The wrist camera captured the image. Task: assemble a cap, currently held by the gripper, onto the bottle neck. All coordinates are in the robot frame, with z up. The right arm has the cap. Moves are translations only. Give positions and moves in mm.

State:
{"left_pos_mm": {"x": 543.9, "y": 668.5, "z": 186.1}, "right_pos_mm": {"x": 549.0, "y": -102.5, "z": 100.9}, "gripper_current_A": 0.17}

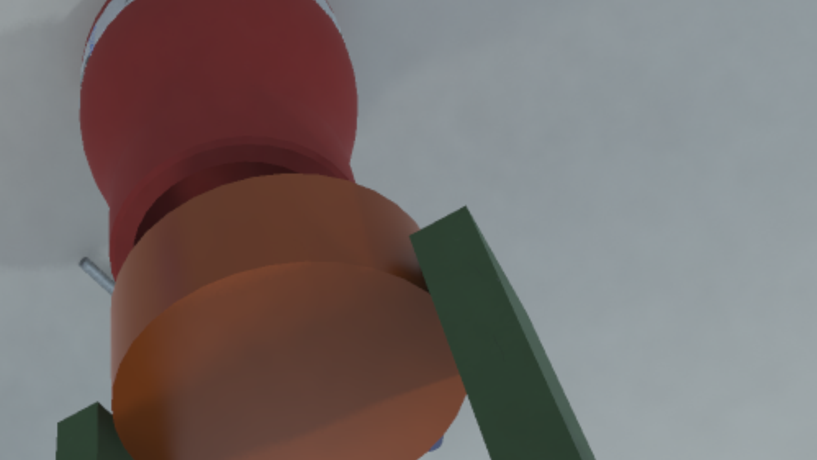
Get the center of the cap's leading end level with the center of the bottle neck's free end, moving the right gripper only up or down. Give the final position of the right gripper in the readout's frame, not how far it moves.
{"x": 549.0, "y": -102.5, "z": 81.9}
